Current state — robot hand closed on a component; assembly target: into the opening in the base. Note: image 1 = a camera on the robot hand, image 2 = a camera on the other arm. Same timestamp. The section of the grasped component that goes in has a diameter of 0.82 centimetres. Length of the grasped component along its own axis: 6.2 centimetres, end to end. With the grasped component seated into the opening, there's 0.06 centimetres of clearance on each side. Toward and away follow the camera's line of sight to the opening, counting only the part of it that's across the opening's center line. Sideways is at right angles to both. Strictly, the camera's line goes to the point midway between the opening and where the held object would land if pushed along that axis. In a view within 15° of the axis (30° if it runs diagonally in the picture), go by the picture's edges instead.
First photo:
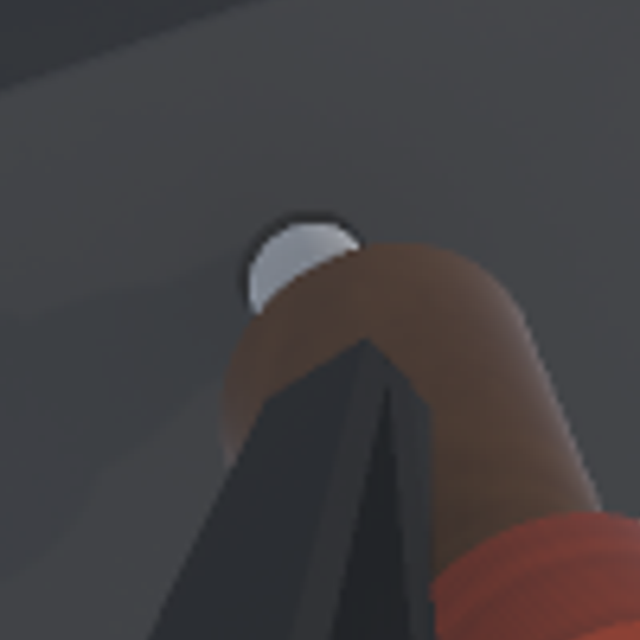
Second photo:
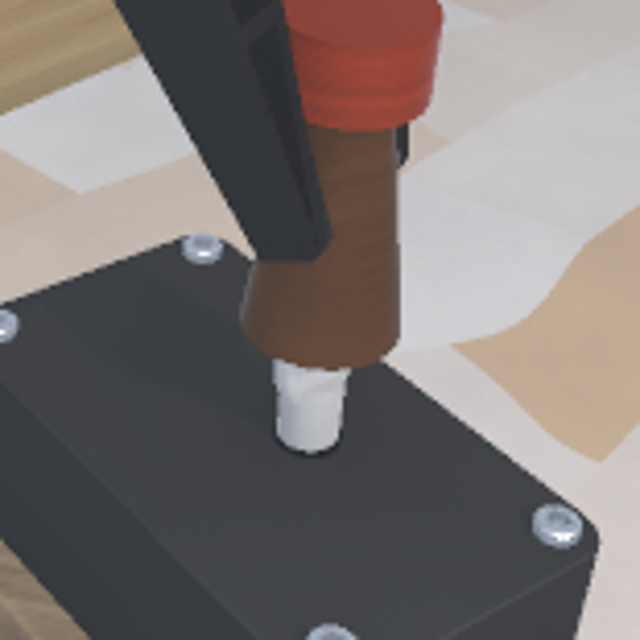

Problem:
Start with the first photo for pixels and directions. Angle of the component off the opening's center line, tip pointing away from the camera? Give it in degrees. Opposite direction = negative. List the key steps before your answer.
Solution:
Tip at (306, 278)
30 mm back along its center line: (435, 488)
If it were straight, that would be at (435, 488)
The difference has a component of 0.0 px further from the camera
At about 15.12 px/mm, that's 0.0 / 15.12 = 0.0 mm
Its rear end leans asin(0.0 / 30) = 0° that way
=> 0
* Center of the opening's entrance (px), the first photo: (304, 274)
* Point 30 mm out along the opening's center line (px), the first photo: (432, 483)
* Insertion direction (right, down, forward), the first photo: [-0.27, -0.18, 0.94]
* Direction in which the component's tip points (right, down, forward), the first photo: [-0.27, -0.18, 0.94]
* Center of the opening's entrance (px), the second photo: (307, 435)
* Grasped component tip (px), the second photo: (307, 432)
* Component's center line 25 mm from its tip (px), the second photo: (325, 276)
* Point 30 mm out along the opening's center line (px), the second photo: (329, 247)
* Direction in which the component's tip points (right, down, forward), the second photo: [-0.03, 0.83, 0.56]
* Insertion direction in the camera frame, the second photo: [-0.03, 0.83, 0.56]
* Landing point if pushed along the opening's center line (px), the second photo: (307, 435)
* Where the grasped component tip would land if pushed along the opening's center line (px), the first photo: (304, 274)

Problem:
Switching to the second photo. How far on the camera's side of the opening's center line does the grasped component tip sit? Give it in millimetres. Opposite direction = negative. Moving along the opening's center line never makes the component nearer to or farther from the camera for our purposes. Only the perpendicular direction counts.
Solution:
0.0
